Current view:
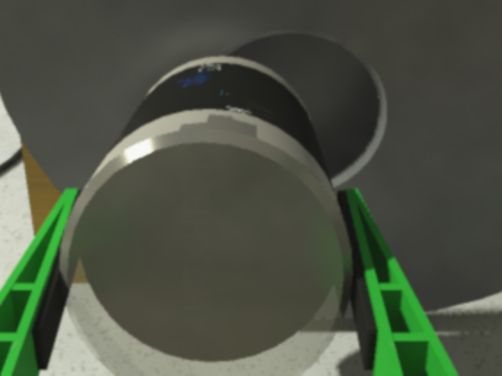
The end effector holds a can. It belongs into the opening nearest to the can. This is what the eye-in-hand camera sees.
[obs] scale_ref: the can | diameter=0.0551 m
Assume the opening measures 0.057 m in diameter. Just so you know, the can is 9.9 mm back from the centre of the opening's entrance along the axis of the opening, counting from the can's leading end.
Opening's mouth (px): x=289, y=118
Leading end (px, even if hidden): x=222, y=145
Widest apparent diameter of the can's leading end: 169 px
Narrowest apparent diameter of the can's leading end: 163 px
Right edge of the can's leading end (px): x=307, y=141
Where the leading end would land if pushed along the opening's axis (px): x=223, y=127
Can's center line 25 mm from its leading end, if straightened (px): x=221, y=197
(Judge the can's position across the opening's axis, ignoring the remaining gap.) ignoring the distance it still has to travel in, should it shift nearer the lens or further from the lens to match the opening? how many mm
nearer the lens, 2 mm
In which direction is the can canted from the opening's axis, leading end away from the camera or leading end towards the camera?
Away
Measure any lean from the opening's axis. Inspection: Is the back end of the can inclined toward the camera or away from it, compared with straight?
The back end is inclined 17° toward the camera.
